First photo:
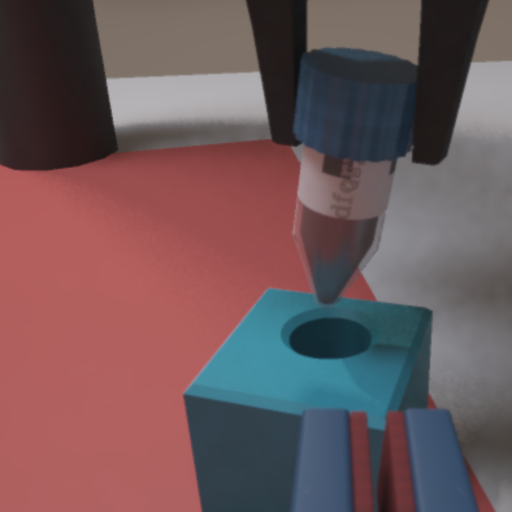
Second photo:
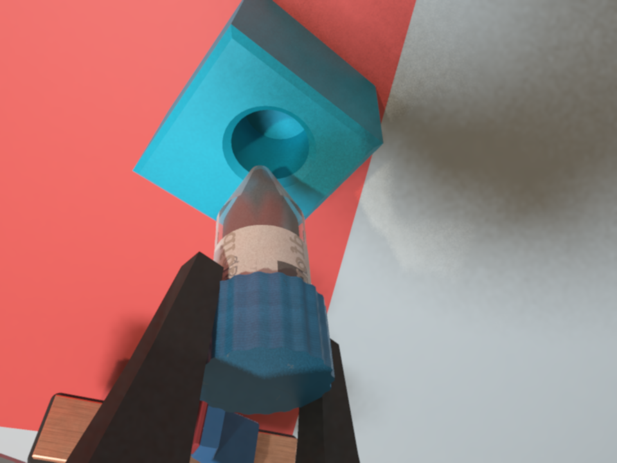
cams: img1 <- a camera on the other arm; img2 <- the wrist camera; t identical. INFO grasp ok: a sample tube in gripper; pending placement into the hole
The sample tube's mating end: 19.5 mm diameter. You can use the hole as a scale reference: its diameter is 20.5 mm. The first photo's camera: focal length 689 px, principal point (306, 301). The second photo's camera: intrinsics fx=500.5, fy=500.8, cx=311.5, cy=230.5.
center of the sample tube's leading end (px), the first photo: (325, 302)
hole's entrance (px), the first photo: (330, 331)
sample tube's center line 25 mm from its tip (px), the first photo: (341, 207)
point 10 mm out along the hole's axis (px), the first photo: (329, 296)
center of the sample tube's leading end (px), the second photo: (260, 173)
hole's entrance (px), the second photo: (269, 149)
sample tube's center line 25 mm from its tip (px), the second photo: (261, 249)
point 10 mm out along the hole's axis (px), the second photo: (264, 170)
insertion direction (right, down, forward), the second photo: [0.04, -0.63, 0.78]
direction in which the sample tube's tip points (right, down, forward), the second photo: [-0.08, -0.72, 0.68]
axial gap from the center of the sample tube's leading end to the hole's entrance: 9.2 mm
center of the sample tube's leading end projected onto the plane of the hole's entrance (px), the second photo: (264, 154)
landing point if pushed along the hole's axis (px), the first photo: (326, 335)
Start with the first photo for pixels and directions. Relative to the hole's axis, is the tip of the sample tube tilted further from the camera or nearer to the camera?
further
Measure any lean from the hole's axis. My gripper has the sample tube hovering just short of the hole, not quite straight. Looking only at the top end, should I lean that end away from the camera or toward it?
Away from the camera.
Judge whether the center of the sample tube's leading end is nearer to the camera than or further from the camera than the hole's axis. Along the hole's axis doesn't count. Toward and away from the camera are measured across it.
nearer
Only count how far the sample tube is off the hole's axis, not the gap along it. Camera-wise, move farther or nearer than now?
Farther
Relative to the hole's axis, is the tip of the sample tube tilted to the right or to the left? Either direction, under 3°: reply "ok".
left
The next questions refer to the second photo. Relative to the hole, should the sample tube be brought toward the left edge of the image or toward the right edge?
It should be brought toward the right edge.
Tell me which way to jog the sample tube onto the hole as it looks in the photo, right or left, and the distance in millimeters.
Right, 1.0 millimeters
